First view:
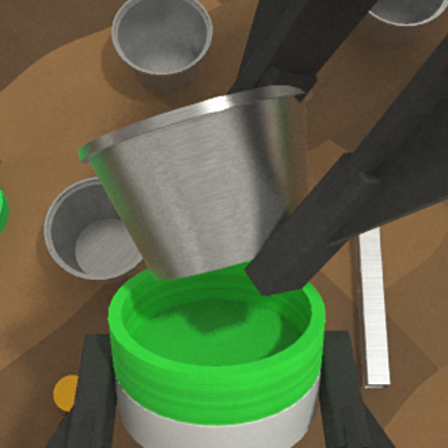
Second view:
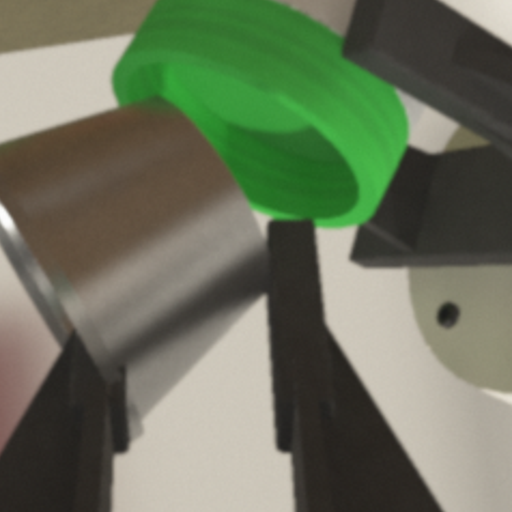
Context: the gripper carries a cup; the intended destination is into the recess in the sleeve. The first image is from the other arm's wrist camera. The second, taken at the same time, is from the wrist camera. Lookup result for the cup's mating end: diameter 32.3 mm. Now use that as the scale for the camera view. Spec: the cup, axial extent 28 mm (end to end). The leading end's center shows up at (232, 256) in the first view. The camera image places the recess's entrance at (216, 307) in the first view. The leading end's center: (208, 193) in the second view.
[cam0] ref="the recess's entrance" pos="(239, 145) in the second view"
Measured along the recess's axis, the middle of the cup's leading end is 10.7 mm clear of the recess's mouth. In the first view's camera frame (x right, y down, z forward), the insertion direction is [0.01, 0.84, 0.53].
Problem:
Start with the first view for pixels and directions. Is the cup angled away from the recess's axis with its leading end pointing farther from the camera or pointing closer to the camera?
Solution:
closer
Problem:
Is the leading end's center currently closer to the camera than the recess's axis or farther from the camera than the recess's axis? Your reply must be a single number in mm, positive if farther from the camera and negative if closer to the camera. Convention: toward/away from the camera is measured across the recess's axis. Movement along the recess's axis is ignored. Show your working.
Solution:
The first view: leading end at (232, 256), recess at (216, 307)
The second view: leading end at (208, 193), recess at (239, 145)
Let g be the gap along the axis, d the offset away from the first view's camera, and s the offset to the right in the first view
s ≈ 3.2 mm
In the first view it looks 10.0 mm out along the axis: 0.83 g + 0.56 d - 0.01 s = 10.0
In the second view it looks -0.5 mm across the axis (right is positive): -0.9 d + 0.43 s = -0.5
Solving: g = 10.7 mm, d = 2.1 mm
=> 2.1
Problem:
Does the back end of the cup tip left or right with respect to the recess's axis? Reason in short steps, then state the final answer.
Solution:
Leading end at (232, 256)
20 mm back along its center line: (204, 159)
If it were straight, that would be at (232, 162)
The difference has a component of 27.7 px left
At about 5.24 px/mm, that's 27.7 / 5.24 = 5.3 mm
Its back end leans asin(5.3 / 20) = 15° that way, so its leading end points right
=> left
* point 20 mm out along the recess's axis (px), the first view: (215, 219)
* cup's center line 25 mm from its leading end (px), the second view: (57, 285)
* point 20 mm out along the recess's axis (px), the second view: (176, 257)
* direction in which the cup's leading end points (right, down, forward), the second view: [0.83, -0.49, 0.25]
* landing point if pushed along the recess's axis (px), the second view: (241, 134)
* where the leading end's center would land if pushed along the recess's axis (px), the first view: (232, 301)
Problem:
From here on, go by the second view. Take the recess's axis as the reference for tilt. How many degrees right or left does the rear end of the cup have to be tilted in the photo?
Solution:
28° right.
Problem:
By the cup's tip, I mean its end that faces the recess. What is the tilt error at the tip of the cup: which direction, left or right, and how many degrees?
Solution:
Right, 28°
